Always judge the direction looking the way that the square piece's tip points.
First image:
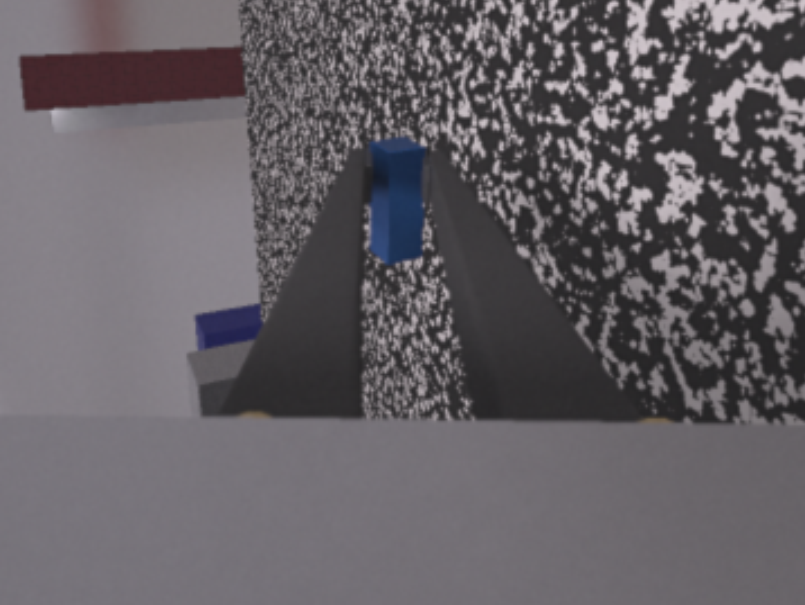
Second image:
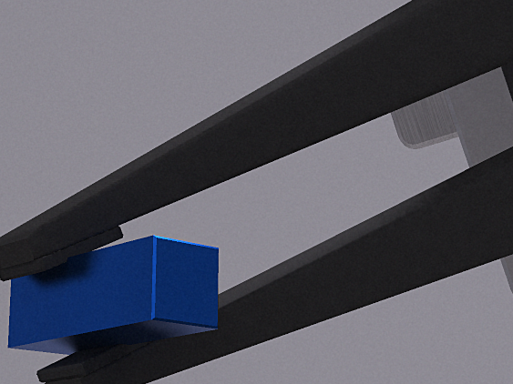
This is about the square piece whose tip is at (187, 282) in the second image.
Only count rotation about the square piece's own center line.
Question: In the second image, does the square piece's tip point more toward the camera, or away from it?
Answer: Toward

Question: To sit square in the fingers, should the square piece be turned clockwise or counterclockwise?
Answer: Clockwise
